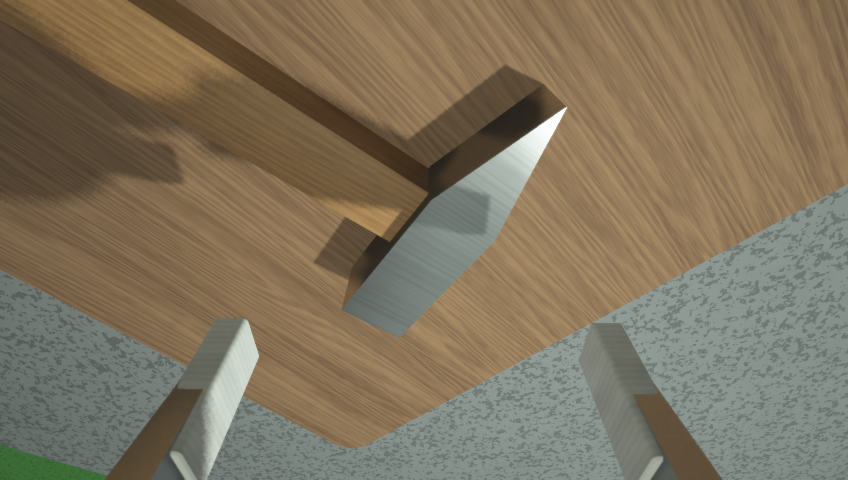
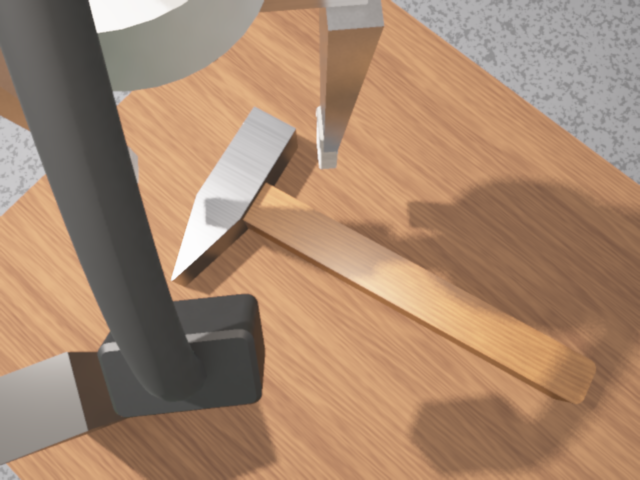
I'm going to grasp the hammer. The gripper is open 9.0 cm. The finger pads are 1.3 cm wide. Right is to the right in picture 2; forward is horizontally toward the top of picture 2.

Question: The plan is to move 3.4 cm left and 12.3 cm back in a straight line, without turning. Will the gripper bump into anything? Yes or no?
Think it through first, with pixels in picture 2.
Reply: Path of the gripper's tip: [228, 162] to [140, 422]
Height above the table: 8.4 cm to 8.4 cm
After 8.8 cm, a finger hits the tall block at [33, 364].
Answer: Yes
